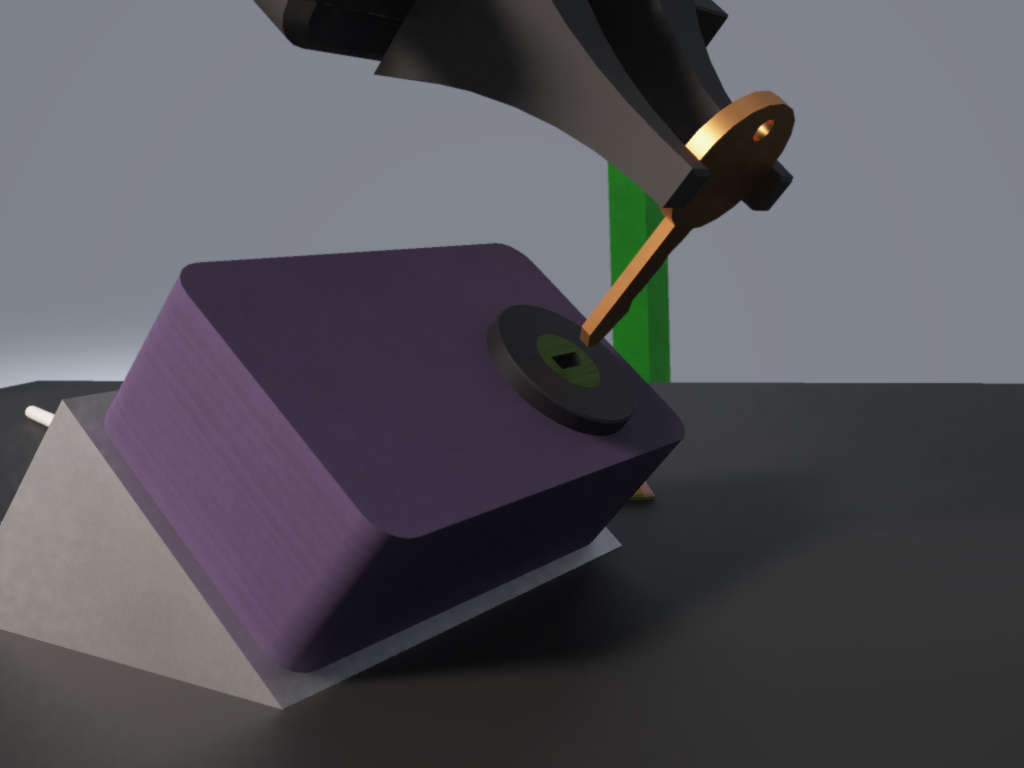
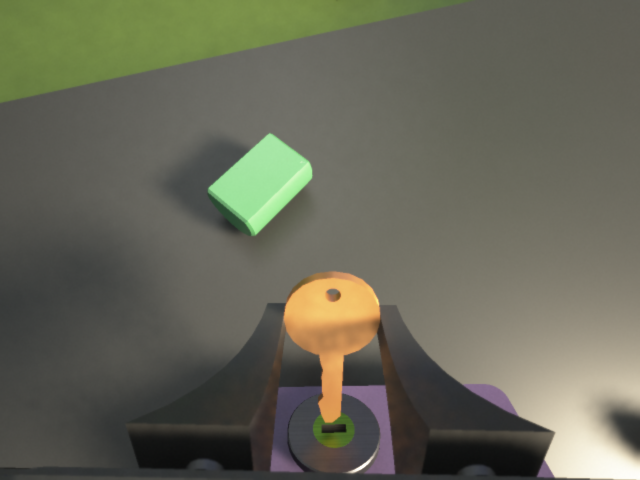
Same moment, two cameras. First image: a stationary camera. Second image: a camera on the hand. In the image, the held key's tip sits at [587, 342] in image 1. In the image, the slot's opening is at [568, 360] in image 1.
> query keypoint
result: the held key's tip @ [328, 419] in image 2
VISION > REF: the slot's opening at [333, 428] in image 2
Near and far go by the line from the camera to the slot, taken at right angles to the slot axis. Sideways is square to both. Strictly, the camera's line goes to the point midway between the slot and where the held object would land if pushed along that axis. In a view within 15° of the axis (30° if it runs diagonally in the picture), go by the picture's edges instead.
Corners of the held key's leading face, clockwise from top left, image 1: [579, 338], [586, 337], [594, 346], [587, 347]
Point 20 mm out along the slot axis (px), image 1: [636, 273]
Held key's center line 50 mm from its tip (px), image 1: [772, 102]
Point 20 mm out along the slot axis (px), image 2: [335, 380]
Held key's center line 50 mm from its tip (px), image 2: [333, 278]
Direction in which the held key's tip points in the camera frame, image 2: [-0.01, 0.90, 0.44]
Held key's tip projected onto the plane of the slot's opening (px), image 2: [328, 428]
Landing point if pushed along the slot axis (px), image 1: [573, 359]
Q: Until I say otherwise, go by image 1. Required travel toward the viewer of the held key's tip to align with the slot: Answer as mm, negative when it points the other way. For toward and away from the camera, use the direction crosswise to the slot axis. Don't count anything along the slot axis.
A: 2
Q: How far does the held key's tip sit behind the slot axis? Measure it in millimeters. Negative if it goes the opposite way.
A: 2
